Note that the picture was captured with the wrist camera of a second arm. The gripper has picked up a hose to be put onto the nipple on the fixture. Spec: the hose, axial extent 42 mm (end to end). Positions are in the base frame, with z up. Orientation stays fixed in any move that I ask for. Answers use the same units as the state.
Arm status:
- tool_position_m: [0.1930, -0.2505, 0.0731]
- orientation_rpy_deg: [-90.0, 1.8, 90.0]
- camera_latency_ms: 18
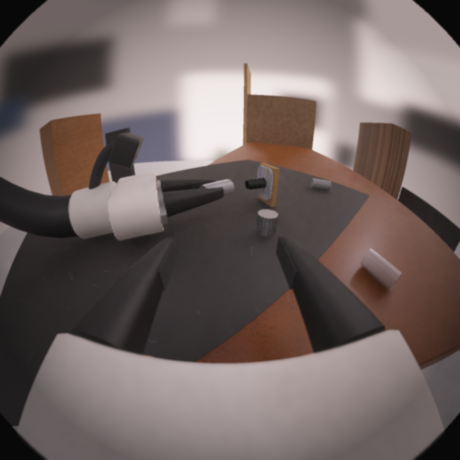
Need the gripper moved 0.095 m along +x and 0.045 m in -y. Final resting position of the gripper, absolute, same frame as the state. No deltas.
[0.2880, -0.2955, 0.0731]
